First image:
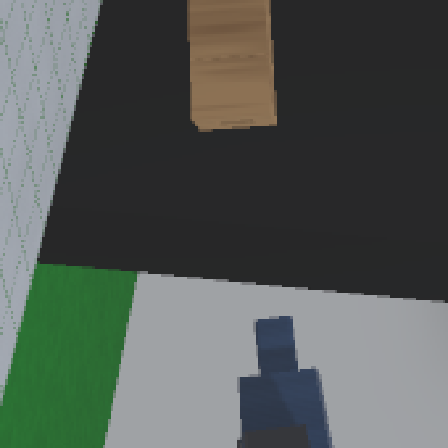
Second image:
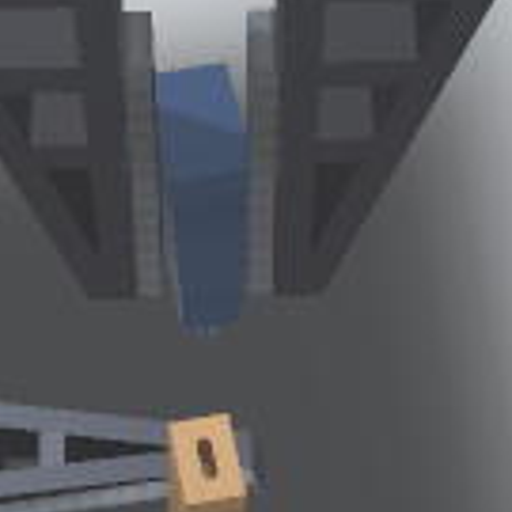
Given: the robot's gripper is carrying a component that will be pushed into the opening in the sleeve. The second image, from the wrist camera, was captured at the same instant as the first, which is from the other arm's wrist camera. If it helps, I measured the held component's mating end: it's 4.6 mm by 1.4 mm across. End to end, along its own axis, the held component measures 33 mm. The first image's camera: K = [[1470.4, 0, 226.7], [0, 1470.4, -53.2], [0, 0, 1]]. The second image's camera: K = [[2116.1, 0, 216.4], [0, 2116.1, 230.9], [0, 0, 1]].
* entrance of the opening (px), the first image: (234, 122)
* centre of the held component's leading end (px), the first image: (272, 318)
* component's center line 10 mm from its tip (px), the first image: (282, 405)
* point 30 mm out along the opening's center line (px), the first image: (245, 371)
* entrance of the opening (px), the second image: (207, 458)
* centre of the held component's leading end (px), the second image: (203, 323)
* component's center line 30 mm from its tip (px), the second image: (199, 139)
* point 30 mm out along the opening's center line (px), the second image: (213, 326)
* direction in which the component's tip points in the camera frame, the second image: [0.01, 0.57, 0.82]
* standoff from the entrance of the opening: 0.0241 m
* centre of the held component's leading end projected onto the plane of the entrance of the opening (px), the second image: (199, 429)
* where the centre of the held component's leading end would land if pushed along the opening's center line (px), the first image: (262, 120)
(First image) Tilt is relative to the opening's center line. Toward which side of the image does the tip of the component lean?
Left
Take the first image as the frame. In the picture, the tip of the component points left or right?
left
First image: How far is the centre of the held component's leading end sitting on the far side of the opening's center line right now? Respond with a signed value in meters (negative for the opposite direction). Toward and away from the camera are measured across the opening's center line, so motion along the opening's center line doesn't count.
-0.0005
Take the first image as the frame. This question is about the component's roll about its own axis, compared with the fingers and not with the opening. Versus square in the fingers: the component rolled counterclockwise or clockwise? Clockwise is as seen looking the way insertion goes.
counterclockwise
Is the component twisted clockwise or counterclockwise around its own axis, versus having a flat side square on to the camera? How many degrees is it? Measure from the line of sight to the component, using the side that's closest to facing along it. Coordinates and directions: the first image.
Hard to tell from this view: probably between 3.0° clockwise and 30.0° counterclockwise. I'd look again from closer, or from another side.
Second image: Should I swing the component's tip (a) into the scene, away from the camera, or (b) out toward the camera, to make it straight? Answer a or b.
a
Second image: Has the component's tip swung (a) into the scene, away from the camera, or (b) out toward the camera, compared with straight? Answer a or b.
b
